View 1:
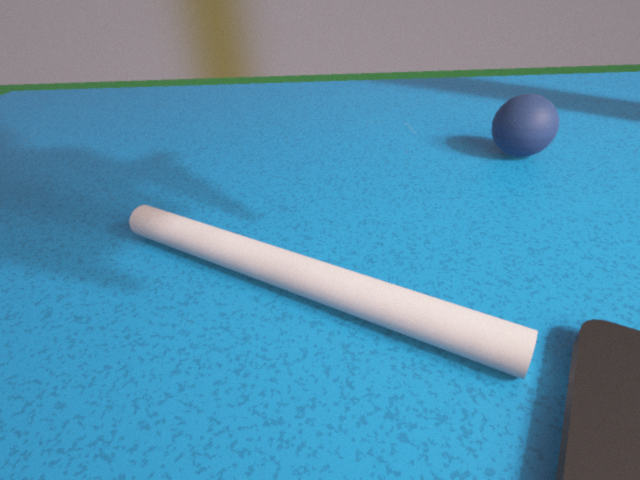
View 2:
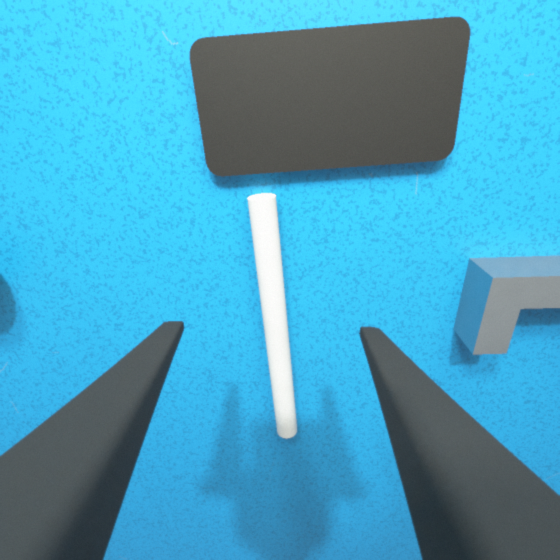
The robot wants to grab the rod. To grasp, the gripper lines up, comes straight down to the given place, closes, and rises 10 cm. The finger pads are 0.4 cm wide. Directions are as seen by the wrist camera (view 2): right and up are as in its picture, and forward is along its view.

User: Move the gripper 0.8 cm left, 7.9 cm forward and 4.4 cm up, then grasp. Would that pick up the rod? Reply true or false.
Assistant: false

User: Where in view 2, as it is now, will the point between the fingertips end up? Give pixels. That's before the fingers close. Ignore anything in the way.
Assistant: (260, 230)

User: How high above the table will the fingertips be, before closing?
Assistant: 2.3 cm
